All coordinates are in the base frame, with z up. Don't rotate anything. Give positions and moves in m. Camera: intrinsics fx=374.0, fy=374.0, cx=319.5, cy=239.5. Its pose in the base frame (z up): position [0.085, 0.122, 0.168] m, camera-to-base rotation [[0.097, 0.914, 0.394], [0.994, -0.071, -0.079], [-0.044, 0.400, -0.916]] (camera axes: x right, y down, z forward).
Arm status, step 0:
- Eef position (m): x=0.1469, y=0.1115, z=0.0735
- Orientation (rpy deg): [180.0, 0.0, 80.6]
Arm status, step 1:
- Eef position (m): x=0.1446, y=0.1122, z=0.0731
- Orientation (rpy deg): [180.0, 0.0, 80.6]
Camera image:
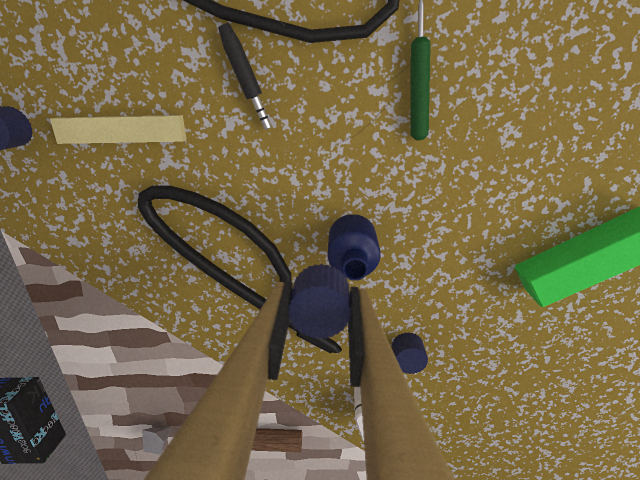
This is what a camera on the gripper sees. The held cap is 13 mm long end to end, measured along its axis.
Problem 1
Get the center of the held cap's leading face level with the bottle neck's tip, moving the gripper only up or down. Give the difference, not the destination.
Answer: x=0.0000, y=0.0000, z=-0.0353
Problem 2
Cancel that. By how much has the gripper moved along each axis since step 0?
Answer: x=-0.0023, y=0.0007, z=-0.0004
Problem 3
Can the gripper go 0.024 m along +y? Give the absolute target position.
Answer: x=0.1446, y=0.1362, z=0.0731
